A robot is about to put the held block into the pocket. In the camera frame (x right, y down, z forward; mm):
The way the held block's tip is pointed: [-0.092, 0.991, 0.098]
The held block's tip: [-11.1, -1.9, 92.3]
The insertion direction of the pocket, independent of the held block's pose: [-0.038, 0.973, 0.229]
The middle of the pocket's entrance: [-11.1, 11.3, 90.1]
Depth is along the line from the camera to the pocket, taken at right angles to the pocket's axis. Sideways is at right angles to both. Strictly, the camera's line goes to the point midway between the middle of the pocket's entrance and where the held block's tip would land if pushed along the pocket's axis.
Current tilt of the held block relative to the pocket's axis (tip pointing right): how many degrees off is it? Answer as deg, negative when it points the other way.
-4
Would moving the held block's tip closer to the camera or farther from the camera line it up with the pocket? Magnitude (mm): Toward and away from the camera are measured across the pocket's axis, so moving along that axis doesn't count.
Closer, 5 mm
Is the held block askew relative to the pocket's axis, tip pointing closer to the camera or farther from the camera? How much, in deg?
Closer, 7°
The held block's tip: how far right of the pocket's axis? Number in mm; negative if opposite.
0
